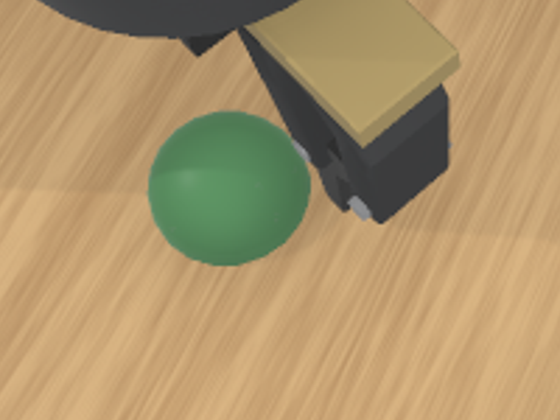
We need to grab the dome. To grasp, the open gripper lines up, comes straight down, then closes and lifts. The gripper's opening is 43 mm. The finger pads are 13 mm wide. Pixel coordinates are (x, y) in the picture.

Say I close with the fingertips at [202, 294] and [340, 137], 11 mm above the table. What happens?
It slips out as the fingers close.
